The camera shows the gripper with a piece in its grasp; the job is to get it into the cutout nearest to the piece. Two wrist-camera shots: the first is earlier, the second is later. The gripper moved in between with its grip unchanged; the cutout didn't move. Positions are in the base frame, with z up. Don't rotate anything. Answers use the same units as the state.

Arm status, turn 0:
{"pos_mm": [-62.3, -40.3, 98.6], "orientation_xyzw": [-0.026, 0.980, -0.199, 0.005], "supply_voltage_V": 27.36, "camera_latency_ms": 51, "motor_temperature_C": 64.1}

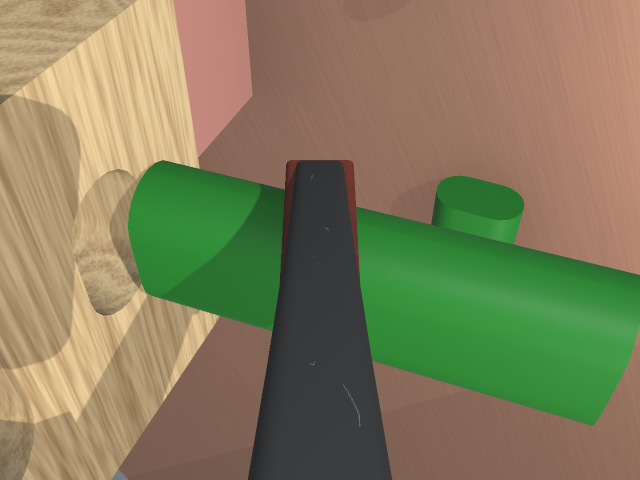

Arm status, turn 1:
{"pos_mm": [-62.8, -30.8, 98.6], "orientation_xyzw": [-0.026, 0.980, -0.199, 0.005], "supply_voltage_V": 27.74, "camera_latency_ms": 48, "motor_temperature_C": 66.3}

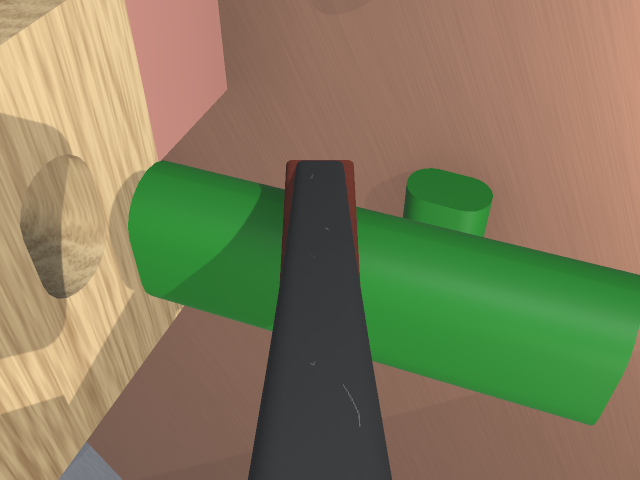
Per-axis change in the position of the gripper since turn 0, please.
[-0.5, 9.5, 0.0]
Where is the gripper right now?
[-62.8, -30.8, 98.6]
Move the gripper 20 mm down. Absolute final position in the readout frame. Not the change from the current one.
[-62.8, -30.8, 78.6]
